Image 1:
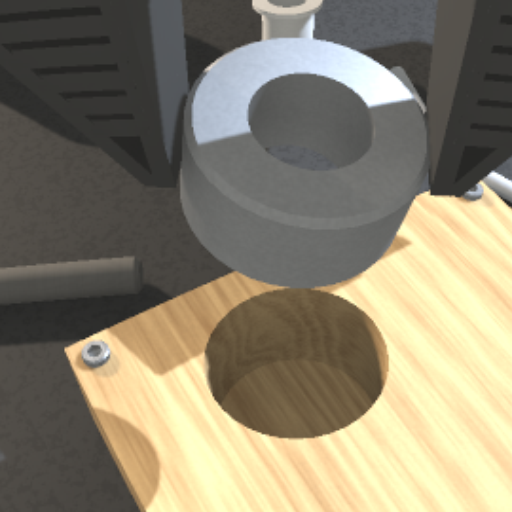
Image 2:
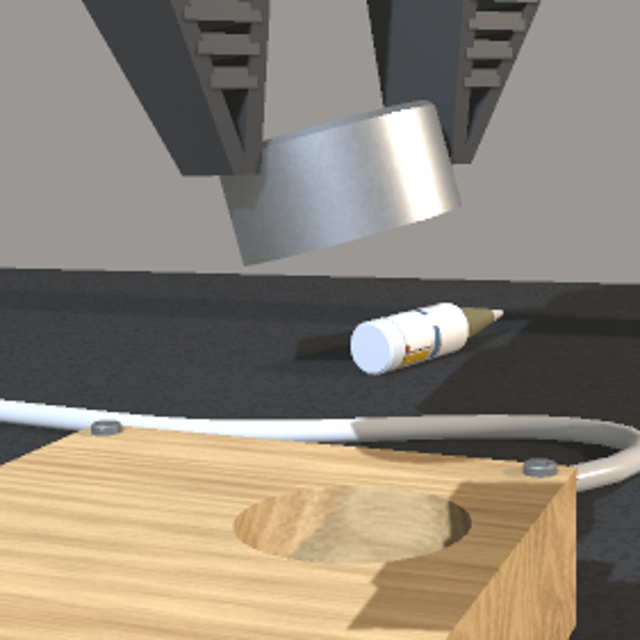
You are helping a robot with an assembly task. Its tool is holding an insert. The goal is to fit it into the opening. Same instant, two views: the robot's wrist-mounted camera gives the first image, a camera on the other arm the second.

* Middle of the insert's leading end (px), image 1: x=292, y=189
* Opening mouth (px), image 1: x=296, y=358
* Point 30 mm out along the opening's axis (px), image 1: x=295, y=256
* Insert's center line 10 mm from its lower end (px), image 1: x=303, y=150
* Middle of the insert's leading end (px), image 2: x=353, y=234
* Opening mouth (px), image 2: x=352, y=521
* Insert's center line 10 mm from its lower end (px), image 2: x=336, y=173
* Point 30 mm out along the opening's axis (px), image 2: x=352, y=333
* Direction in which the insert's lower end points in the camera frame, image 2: [0.26, 0.96, 0.00]
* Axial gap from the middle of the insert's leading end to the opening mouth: 45.5 mm
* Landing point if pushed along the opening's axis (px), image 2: x=354, y=520
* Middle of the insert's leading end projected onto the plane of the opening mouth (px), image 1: x=294, y=358
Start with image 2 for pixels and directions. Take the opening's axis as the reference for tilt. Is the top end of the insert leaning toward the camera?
No
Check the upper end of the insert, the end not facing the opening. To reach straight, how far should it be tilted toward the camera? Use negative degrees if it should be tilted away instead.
4.1°
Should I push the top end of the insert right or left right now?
Right
